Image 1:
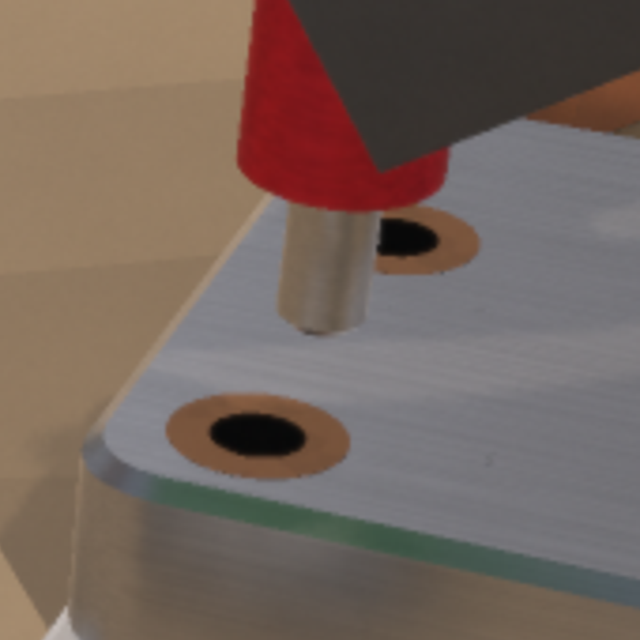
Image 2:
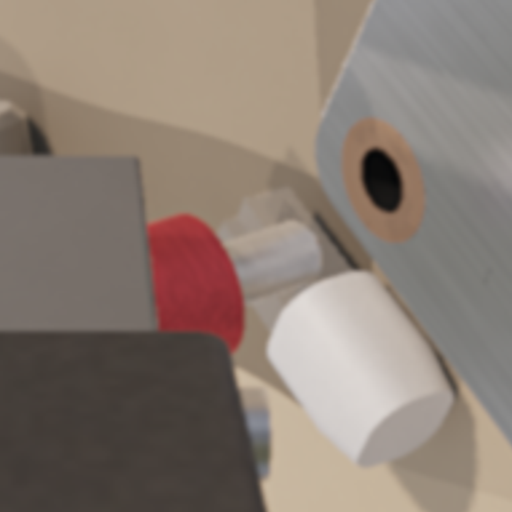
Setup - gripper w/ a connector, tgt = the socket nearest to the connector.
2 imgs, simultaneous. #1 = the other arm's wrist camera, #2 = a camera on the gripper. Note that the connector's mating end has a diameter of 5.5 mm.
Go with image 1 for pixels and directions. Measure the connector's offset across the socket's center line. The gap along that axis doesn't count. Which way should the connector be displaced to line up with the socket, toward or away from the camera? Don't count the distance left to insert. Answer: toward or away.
away
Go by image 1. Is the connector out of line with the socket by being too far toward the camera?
Yes
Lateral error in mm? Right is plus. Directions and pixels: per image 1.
3.0 mm
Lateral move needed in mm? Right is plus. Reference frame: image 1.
-3.0 mm
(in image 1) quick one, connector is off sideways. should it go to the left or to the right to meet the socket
to the left
